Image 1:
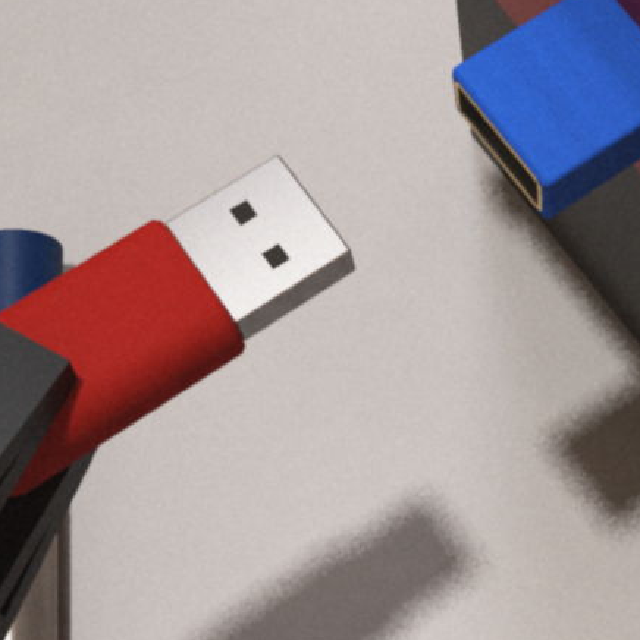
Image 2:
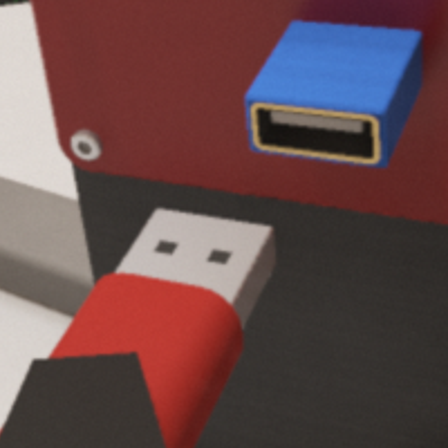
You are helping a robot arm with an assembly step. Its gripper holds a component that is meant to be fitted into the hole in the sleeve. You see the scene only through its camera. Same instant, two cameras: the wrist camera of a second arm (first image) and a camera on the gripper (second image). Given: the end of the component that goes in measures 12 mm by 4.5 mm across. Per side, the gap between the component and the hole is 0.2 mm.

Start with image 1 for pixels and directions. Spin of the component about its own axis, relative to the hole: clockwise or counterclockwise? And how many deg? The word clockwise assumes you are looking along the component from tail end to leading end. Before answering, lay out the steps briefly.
Across its leading end, its midline runs from (281,163) to (354,260)
Matched to the hole, that would run from (281,163) to (354,260)
So it's rolled about 0°
Answer: 0°
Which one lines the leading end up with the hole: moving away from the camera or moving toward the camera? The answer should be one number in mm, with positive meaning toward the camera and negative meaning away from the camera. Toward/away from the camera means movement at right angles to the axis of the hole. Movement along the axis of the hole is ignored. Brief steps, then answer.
Image 1: leading end at (317,211), hole at (498,146)
Image 2: leading end at (215,234), hole at (314,133)
Let g be the gap along the axis, d the offset away from image 1's camera, and s the offset downward in image 1
s ≈ -3.7 mm
In image 1 it looks 16.9 mm out along the axis: 0.97 g + 0.24 d = 16.9
In image 2 it looks 13.1 mm out along the axis: 0.61 g + 0.79 d = 13.1
Solving: g = 16.5 mm, d = 3.9 mm
Answer: 3.9
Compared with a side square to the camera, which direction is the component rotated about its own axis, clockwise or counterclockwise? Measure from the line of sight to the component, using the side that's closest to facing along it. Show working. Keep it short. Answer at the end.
Across its leading end, its midline runs from (281,163) to (354,260)
Square to the camera, that would run from (280,155) to (354,267)
So it's rolled about 26° counterclockwise
Answer: counterclockwise
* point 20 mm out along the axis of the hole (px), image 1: (312,264)
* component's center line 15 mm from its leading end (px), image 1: (173,301)
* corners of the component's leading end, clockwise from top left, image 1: (277,152), (351,249), (357,270), (285,175)
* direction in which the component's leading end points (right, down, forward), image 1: [0.80, -0.55, 0.25]
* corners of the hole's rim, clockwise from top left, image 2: (255,106), (373,120), (374,159), (259,144)
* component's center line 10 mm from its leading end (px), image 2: (178,300)
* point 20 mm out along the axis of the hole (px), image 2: (251,250)
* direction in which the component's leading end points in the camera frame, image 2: [0.45, -0.53, 0.72]
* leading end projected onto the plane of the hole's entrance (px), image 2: (269,140)
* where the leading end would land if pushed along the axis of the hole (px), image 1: (468,116)
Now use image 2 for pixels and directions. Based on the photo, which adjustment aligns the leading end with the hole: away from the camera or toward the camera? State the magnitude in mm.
3.8 mm toward
